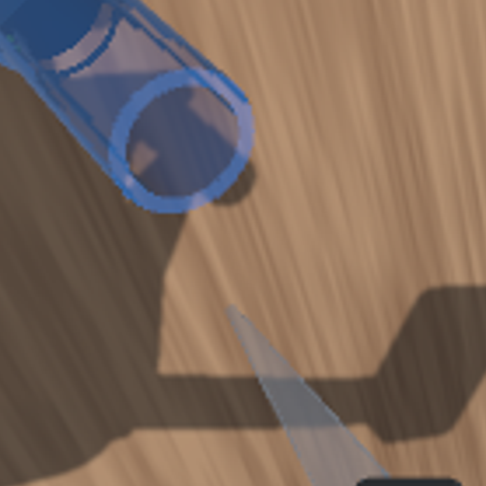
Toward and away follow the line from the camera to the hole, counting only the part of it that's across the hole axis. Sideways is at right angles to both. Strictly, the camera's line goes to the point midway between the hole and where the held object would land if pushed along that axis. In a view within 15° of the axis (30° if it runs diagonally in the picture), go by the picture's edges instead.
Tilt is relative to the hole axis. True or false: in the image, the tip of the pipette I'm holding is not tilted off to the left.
True

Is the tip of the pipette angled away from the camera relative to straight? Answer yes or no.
yes

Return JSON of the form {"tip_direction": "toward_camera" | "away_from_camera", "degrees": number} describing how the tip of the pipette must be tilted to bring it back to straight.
{"tip_direction": "toward_camera", "degrees": 2}

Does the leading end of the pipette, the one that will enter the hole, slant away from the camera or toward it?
away

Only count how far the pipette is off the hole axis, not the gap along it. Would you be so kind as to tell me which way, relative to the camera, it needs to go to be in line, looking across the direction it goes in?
Toward the camera

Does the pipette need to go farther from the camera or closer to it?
Closer to the camera, by 18.1 mm.

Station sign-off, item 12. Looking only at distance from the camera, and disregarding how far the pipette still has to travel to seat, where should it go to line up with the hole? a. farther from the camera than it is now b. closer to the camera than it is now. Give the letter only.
b
